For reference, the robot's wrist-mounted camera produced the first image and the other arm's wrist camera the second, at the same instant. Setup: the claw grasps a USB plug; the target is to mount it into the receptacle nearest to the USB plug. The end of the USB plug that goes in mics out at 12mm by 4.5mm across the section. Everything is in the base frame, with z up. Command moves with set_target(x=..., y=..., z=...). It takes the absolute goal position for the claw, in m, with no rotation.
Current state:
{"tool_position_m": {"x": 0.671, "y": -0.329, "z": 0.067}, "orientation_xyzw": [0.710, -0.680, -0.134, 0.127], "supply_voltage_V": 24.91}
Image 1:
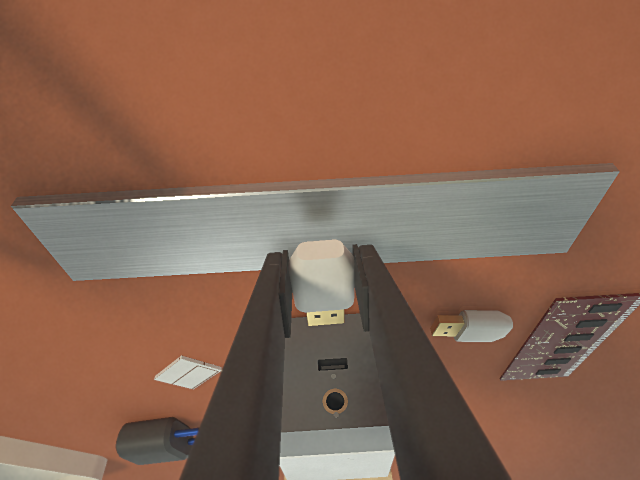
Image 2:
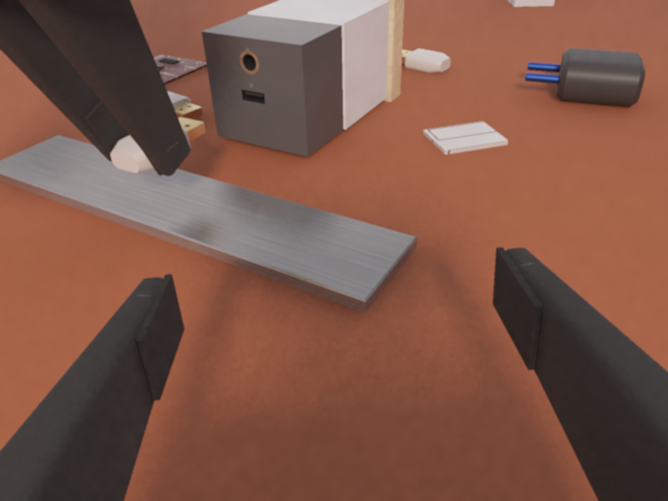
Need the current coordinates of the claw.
{"x": 0.671, "y": -0.329, "z": 0.067}
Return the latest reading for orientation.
[0.710, -0.680, -0.134, 0.127]
